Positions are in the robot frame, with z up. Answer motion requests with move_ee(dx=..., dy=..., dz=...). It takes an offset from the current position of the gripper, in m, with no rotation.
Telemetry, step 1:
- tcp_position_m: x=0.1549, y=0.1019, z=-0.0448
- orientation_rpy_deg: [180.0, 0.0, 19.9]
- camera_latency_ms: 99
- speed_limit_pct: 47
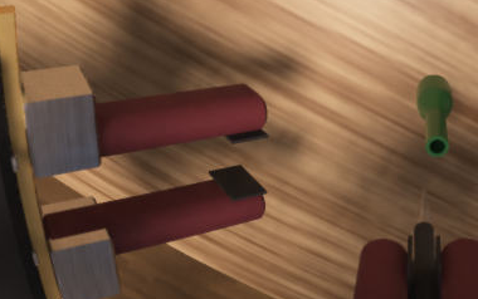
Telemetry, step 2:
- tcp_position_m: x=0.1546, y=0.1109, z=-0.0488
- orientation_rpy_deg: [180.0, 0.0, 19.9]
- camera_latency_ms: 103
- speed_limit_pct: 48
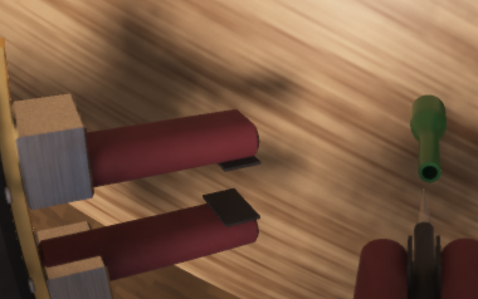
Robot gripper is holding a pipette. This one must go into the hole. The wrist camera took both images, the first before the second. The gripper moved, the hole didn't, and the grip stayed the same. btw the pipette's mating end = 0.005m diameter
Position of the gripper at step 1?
x=0.1549, y=0.1019, z=-0.0448
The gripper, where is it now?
x=0.1546, y=0.1109, z=-0.0488
